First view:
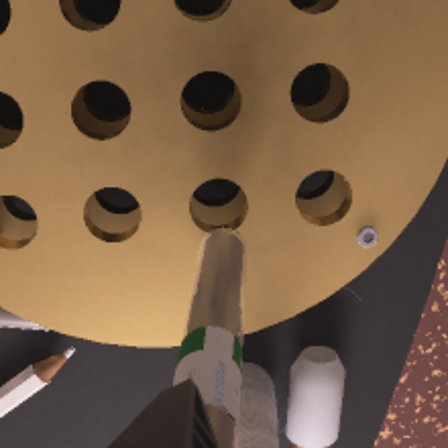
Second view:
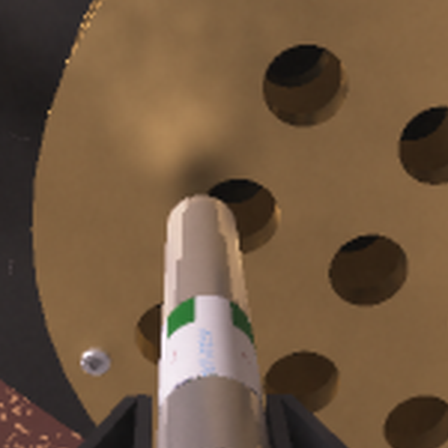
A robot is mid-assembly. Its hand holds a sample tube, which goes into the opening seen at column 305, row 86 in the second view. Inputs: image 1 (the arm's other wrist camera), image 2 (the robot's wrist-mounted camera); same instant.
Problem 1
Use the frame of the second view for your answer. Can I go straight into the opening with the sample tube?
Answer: Not yet. Swing the sample tube's back end 6.9 degrees away from the camera, pivoting on its leading end. Shift the sample tube 24.6 mm right and 19.8 mm towards the camera. Then push it straight in.
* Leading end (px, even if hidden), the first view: (223, 248)
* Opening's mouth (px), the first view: (112, 215)
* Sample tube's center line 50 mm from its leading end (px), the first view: (212, 345)
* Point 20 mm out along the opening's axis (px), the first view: (105, 239)
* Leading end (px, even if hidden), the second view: (201, 226)
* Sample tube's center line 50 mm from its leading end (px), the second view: (206, 329)
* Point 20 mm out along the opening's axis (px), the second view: (318, 119)
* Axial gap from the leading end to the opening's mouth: 11.4 mm
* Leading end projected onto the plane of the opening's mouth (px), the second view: (200, 203)
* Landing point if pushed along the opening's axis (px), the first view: (221, 233)
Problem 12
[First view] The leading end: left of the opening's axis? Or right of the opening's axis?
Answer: Right
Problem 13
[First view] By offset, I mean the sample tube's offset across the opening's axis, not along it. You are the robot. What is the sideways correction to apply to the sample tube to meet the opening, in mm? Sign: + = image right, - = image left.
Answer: -31.4 mm
